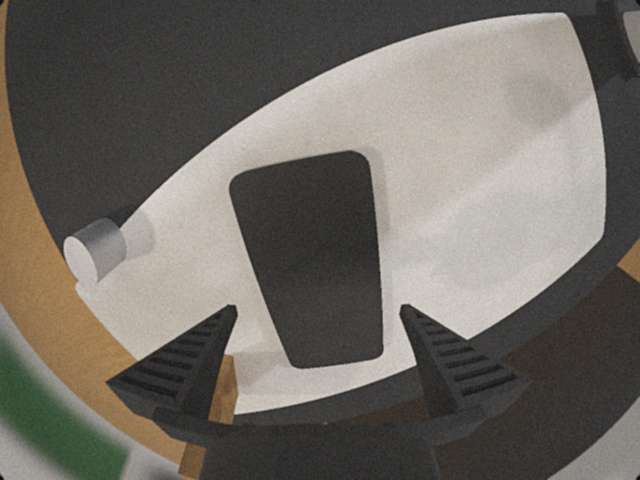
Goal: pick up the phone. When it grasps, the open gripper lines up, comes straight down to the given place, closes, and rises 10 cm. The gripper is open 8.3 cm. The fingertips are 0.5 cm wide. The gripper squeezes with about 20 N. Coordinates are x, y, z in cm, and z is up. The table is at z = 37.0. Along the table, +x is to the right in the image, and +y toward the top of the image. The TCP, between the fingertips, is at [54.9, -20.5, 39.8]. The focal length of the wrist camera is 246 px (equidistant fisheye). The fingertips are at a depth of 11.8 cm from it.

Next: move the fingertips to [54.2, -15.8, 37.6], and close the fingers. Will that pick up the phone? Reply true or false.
true
